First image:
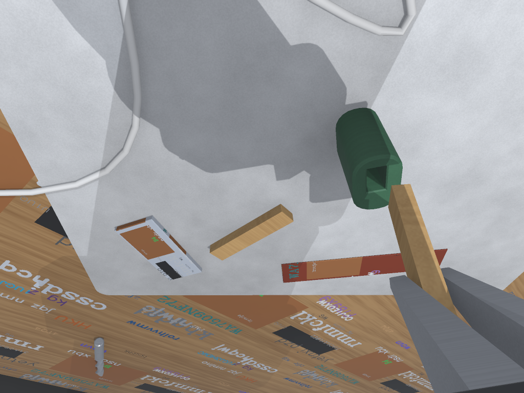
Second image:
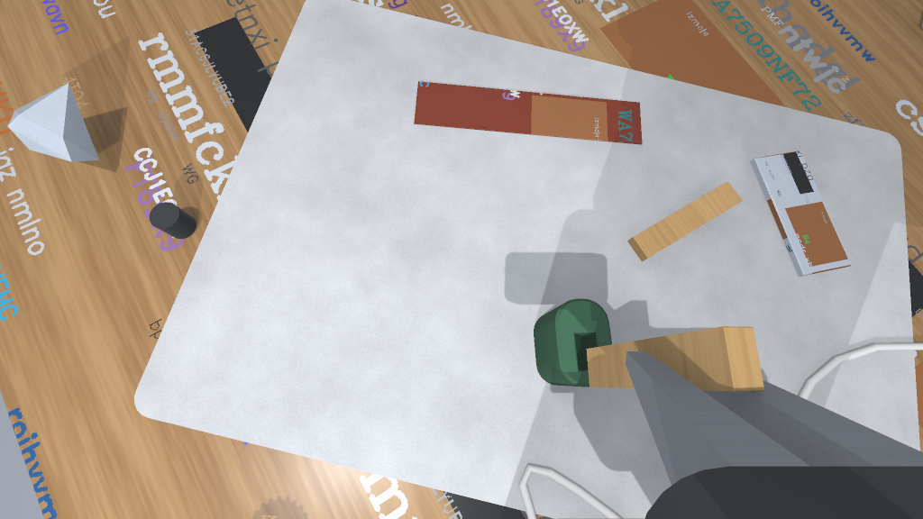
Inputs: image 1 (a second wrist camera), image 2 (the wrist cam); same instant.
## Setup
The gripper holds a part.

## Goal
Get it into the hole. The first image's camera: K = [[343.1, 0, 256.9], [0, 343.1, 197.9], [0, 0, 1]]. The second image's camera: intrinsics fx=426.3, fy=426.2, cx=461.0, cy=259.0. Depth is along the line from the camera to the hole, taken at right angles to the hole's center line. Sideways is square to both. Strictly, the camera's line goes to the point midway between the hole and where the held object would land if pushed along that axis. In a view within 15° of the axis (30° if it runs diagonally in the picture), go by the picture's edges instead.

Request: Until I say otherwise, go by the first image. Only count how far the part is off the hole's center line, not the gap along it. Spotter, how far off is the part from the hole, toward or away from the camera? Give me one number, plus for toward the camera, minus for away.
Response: +5.9 mm
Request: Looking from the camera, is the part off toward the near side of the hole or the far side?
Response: Near side
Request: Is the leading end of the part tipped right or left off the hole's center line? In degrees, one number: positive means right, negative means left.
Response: 5
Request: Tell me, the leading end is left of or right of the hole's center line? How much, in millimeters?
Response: Right, 6.4 mm
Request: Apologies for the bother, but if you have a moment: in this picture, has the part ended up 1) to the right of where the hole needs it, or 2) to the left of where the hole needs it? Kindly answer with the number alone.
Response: 1
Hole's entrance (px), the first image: [376, 180]
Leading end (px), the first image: [398, 195]
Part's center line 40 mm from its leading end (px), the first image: [422, 270]
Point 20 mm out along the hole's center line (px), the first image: [388, 208]
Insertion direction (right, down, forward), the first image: [-0.04, -0.71, 0.70]
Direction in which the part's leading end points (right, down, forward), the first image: [0.06, -0.73, 0.69]
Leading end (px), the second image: [597, 367]
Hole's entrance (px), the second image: [587, 351]
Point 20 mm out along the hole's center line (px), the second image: [605, 348]
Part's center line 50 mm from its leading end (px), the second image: [677, 362]
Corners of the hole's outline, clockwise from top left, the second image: [574, 332], [596, 332], [601, 369], [579, 370]
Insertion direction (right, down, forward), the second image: [-0.07, 0.27, 0.96]
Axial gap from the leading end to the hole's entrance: 19.9 mm
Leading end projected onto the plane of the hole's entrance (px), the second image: [580, 368]
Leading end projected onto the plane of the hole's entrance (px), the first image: [385, 167]
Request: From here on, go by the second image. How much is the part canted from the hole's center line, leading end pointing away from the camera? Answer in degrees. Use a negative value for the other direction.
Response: -5
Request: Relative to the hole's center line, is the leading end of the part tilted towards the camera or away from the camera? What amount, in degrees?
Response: Towards, 5°
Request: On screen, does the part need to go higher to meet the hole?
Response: Yes
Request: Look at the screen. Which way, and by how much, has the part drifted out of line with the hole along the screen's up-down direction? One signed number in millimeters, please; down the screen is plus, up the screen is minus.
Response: +7.2 mm
